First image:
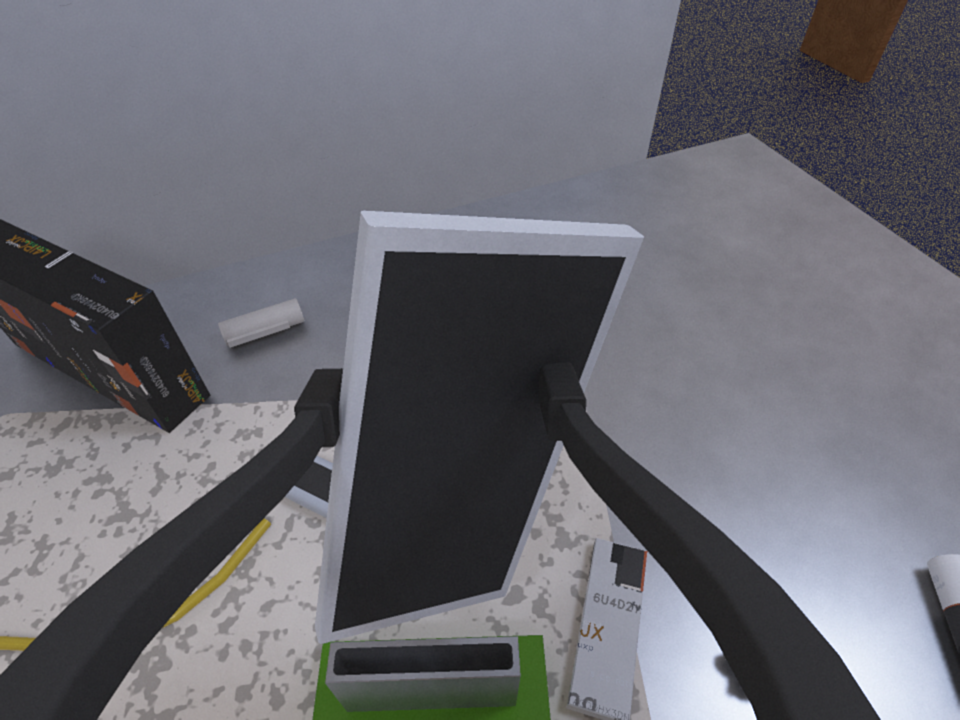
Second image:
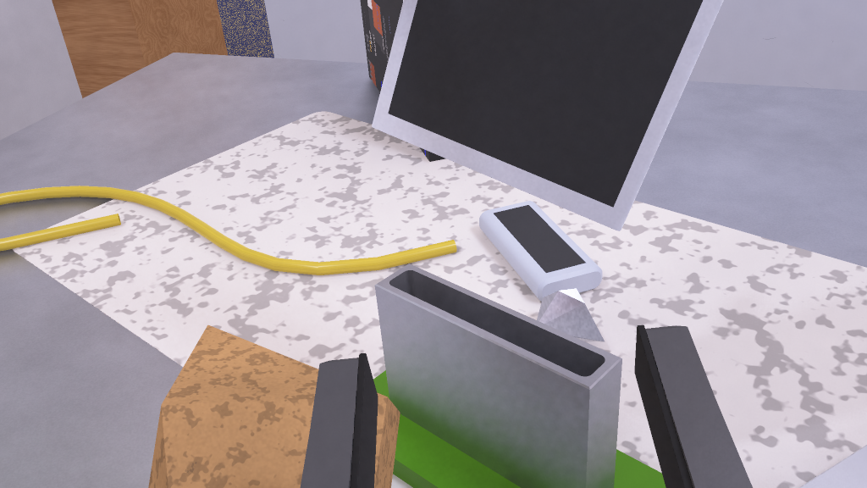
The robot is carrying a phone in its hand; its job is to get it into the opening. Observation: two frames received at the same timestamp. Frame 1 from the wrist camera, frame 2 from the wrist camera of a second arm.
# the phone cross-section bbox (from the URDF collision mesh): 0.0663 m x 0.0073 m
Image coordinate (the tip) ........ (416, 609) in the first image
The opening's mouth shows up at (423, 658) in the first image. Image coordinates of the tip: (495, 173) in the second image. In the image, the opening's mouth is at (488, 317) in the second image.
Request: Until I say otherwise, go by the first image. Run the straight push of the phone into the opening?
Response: Not yet. Tilt the phone's back end 17° left and 10° towards the camera, pivoting on its tip. Twist it 20° clockwise, as seen from its back end. Move the phone 0.18 cm left and 0.41 cm towards the camera. Then guide it straight in.

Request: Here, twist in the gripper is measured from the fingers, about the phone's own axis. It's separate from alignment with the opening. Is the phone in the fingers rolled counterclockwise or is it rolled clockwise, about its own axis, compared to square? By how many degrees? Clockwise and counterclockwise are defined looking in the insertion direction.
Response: Counterclockwise, 22°
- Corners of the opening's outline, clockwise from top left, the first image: (335, 648), (512, 642), (513, 669), (332, 675)
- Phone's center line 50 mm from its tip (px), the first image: (442, 507)
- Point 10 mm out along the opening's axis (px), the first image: (421, 651)
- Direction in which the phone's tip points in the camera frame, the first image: [-0.21, 0.82, 0.54]
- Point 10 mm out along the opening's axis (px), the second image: (486, 286)
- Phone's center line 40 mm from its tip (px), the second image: (550, 13)
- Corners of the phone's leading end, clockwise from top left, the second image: (370, 126), (382, 119), (625, 221), (620, 232)
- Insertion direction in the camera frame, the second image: [0.07, 0.86, 0.51]
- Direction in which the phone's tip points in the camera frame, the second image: [-0.27, 0.84, 0.47]
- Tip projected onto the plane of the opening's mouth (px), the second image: (499, 310)
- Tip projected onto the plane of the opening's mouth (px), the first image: (425, 646)

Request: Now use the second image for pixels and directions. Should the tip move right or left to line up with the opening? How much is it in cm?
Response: Left, 0.32 cm

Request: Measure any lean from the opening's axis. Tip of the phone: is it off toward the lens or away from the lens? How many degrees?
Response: Toward the lens, 3°

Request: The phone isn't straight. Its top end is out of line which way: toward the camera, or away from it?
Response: away

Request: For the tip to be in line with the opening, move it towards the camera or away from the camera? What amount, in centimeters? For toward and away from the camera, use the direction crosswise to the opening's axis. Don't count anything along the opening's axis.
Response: Towards, 0.30 cm

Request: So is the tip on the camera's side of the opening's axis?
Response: No
